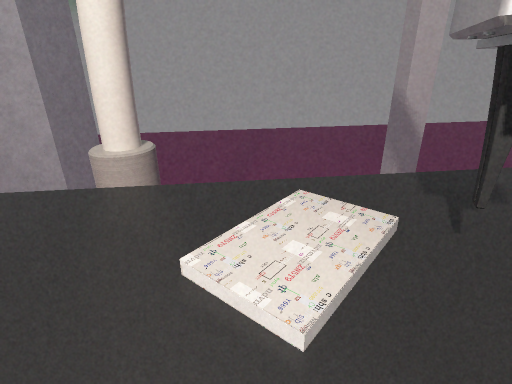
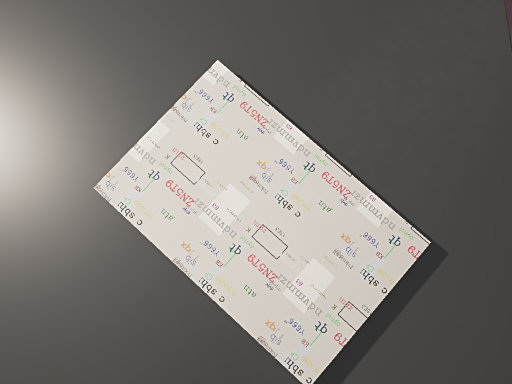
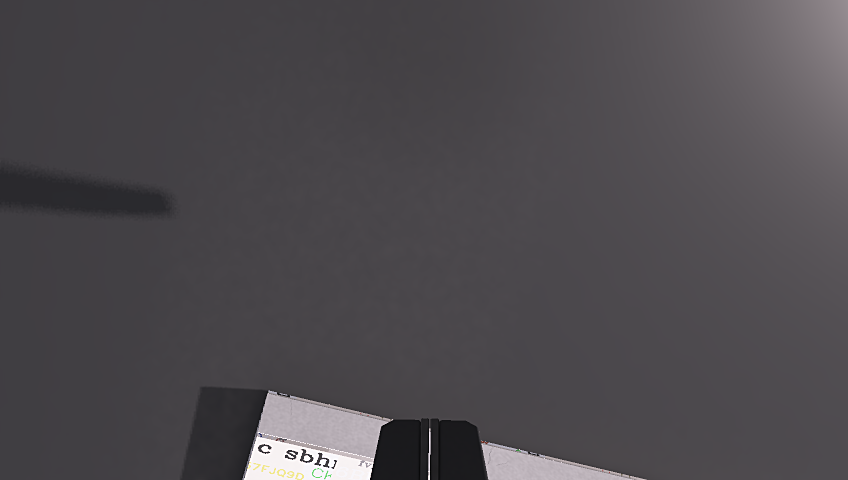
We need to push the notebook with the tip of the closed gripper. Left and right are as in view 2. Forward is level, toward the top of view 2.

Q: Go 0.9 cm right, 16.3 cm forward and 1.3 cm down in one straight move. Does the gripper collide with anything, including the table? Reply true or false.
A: false
